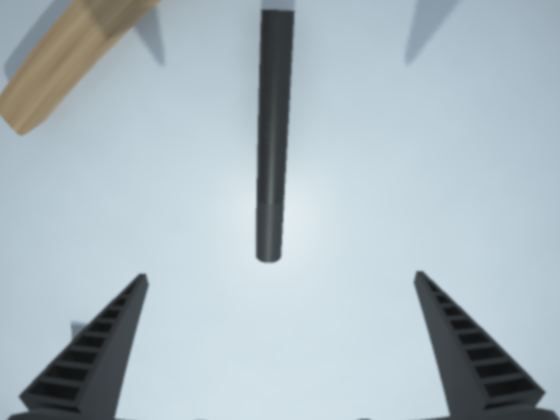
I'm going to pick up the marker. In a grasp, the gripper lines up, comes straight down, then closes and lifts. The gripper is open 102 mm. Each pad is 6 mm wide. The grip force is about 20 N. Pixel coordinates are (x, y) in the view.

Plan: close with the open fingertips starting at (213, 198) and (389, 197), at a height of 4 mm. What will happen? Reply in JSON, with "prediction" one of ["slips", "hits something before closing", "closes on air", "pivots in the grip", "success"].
{"prediction": "success"}
